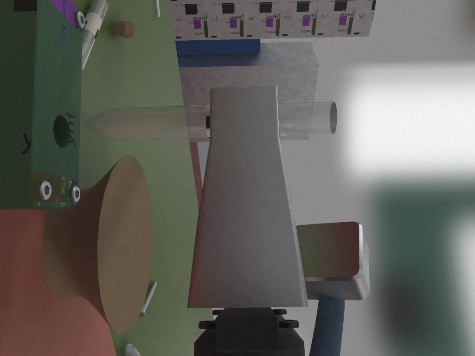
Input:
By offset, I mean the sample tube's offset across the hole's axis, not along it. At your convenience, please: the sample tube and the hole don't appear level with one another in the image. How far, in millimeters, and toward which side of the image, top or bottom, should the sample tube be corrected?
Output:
Toward the bottom, 2 mm
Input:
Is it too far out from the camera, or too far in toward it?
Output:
Too far in toward the camera, 5 mm.
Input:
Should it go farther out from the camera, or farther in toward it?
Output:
Farther out from the camera, 5 mm.
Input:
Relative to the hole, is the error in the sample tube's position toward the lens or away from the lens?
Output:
Toward the lens
